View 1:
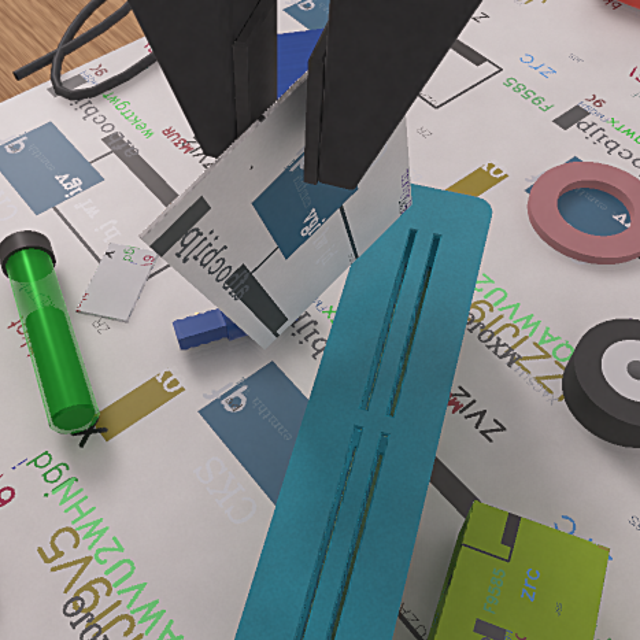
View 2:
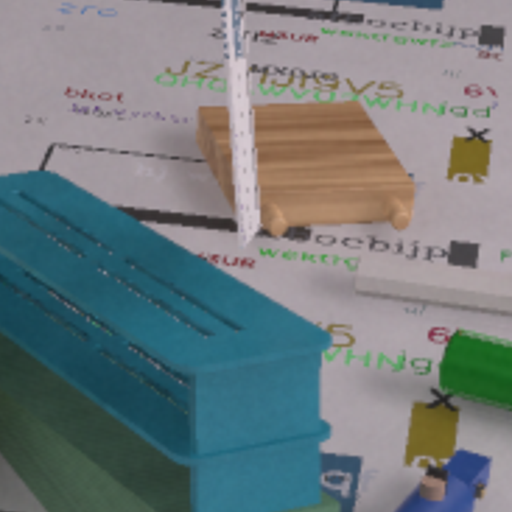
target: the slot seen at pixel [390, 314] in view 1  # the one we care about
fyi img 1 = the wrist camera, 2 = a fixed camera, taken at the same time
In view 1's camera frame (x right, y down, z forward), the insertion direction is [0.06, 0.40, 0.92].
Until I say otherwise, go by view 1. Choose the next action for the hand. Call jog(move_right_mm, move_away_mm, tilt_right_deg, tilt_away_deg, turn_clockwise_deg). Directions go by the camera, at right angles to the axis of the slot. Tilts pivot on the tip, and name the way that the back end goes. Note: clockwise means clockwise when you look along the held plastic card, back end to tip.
jog(14.0, -6.1, 5, 12, -31)

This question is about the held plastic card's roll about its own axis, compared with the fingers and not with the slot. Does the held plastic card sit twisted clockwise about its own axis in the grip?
Yes
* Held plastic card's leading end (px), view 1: (337, 276)
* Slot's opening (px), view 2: (180, 292)
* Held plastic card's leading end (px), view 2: (250, 237)
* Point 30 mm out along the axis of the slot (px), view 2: (177, 149)
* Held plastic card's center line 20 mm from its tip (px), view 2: (243, 139)
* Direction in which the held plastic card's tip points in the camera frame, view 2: [0.08, 0.97, 0.23]
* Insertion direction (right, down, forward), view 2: [0.02, 0.90, 0.44]
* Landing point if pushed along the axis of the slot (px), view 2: (251, 284)
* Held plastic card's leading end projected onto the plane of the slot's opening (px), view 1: (338, 293)
